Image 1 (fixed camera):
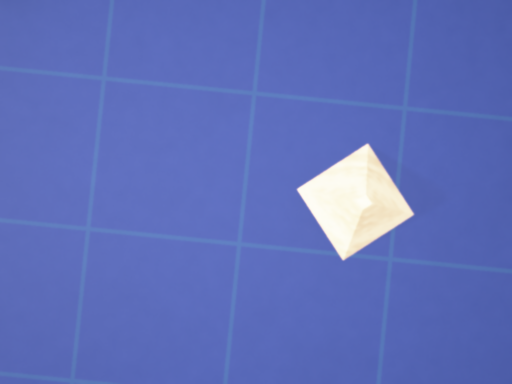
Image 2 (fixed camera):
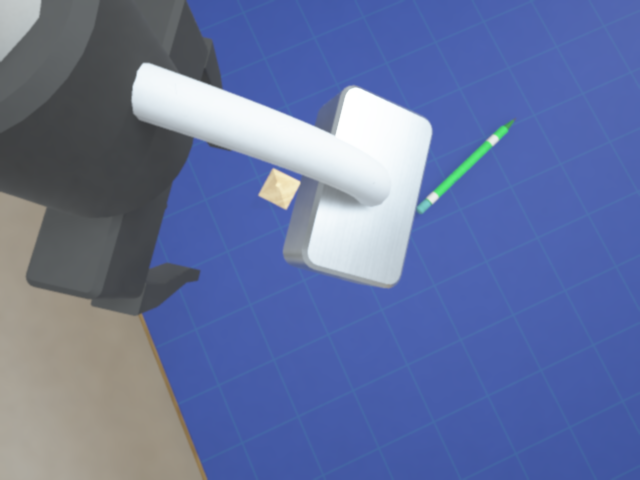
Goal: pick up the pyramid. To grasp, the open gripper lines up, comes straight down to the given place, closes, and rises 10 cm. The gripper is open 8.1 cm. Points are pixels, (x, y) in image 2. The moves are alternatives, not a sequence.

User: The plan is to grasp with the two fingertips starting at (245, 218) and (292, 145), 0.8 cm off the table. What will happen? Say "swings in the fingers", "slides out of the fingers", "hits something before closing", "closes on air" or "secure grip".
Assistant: slides out of the fingers

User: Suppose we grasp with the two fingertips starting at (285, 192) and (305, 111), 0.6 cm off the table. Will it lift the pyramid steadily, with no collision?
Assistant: No
